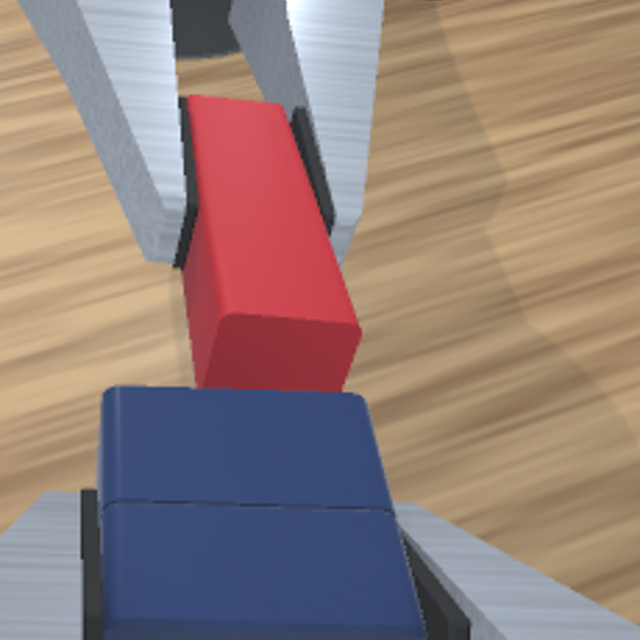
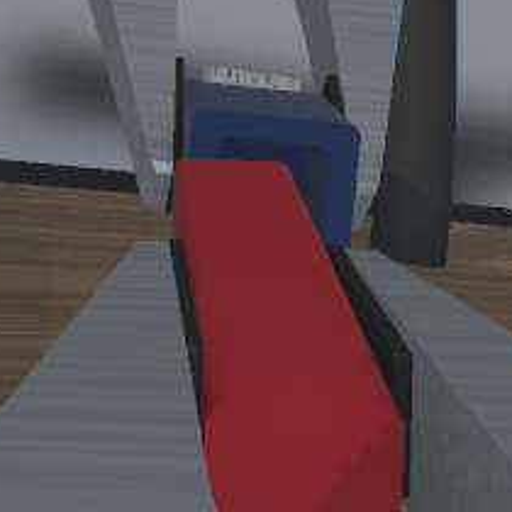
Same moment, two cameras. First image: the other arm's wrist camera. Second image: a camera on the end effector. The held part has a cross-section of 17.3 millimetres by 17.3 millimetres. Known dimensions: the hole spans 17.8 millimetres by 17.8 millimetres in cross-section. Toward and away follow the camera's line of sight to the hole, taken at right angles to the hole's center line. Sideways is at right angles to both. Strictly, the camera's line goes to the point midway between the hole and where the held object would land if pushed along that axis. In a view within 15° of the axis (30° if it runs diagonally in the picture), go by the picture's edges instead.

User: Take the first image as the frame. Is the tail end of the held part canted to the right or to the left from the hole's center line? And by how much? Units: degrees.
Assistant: left, 2 degrees

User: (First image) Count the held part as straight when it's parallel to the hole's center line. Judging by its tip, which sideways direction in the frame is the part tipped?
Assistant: Right

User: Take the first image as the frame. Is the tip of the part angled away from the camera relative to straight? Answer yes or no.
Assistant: no

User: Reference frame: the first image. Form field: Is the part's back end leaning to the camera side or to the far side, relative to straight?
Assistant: The back end leans 7° to the far side.

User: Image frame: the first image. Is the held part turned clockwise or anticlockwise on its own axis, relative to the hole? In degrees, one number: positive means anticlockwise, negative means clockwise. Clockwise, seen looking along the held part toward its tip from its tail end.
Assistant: 5

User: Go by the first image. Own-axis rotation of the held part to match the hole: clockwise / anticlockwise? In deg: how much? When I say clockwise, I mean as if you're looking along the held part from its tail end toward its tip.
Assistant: clockwise, 5 degrees

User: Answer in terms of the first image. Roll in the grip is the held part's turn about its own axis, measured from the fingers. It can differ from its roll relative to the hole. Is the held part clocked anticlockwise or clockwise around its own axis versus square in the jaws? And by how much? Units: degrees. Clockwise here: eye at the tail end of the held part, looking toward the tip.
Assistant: anticlockwise, 1 degree
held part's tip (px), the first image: (277, 370)
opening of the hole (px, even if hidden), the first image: (220, 465)
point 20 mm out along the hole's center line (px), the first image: (205, 326)
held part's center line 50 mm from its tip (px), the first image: (227, 149)
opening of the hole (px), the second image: (268, 201)
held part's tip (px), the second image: (229, 215)
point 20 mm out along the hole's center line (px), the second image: (293, 250)
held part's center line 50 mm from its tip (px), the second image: (296, 479)
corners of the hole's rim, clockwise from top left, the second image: (220, 141), (328, 153), (317, 261), (209, 249)
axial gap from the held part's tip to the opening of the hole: 12.4 mm
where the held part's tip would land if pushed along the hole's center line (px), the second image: (220, 188)
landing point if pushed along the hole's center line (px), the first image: (294, 461)

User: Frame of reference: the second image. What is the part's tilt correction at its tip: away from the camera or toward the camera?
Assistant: The tip needs 6° away from the camera.
